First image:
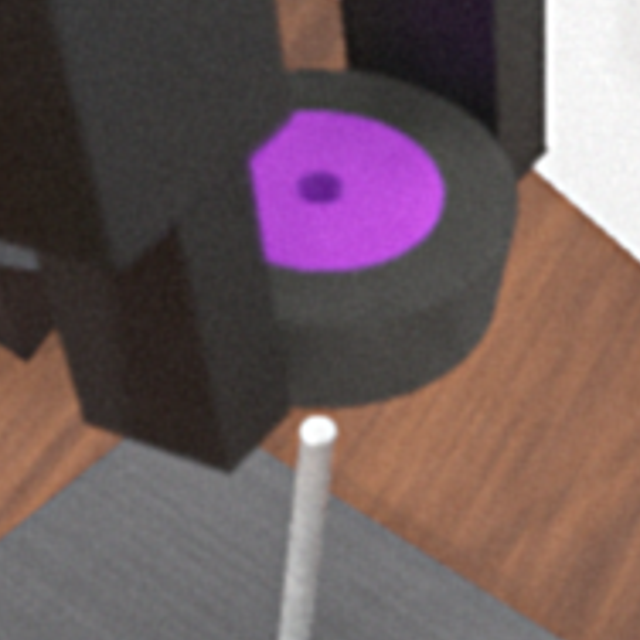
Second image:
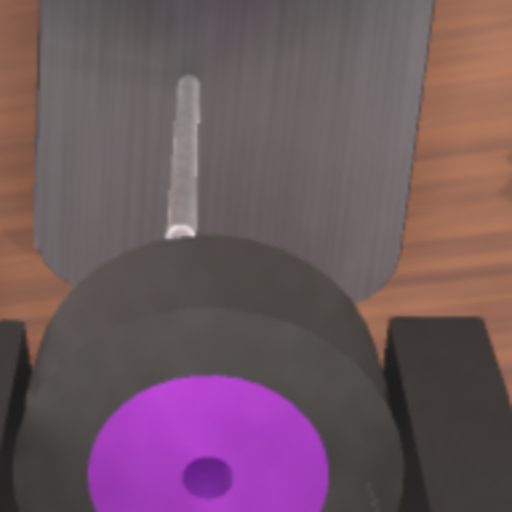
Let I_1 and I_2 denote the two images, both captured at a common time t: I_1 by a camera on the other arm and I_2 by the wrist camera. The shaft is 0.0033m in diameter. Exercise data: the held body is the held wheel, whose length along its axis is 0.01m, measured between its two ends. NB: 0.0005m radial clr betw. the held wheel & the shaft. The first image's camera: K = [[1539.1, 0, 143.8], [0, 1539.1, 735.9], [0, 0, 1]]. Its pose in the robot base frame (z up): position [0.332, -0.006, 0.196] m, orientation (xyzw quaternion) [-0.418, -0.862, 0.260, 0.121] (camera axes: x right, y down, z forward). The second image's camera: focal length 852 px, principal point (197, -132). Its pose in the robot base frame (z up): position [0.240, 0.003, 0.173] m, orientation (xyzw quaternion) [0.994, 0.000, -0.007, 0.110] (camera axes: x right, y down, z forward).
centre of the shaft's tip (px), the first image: (319, 428)
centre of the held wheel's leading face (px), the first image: (310, 282)
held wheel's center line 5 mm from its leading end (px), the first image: (315, 235)
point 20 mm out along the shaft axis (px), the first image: (338, 264)
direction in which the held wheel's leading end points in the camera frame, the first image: [0.01, 0.54, 0.84]
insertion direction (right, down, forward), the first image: [0.01, 0.55, 0.84]
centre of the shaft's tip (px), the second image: (180, 239)
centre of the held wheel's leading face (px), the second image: (207, 382)
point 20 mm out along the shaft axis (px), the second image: (173, 377)
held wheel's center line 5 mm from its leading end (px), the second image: (207, 427)
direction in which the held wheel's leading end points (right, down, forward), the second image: [0.00, -0.22, 0.98]
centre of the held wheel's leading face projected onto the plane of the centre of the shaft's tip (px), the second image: (207, 245)
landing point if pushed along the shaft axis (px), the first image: (294, 442)
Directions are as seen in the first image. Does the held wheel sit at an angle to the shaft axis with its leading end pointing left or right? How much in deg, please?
0°
